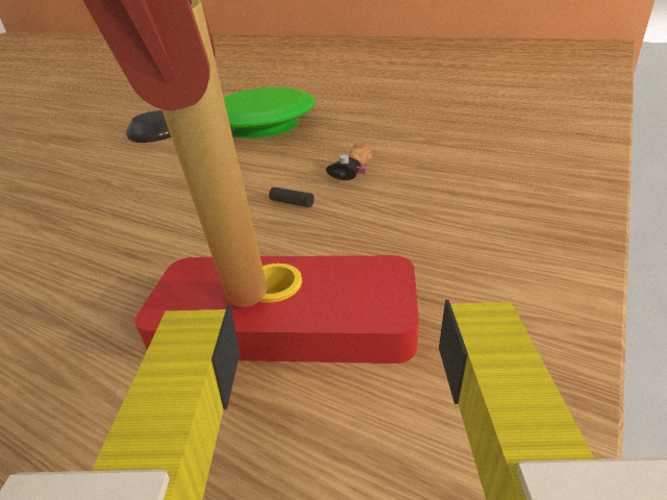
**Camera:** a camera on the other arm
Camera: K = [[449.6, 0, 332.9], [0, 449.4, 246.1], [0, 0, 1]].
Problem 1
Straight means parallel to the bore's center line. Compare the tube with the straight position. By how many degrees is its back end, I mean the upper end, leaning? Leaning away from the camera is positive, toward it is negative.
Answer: -11°
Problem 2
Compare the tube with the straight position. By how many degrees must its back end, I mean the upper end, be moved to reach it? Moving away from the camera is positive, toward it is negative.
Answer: +11°
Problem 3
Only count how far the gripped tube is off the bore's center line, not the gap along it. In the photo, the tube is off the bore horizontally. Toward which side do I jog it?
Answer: The right side
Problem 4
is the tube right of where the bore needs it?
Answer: no
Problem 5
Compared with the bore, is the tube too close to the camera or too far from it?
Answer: Too close
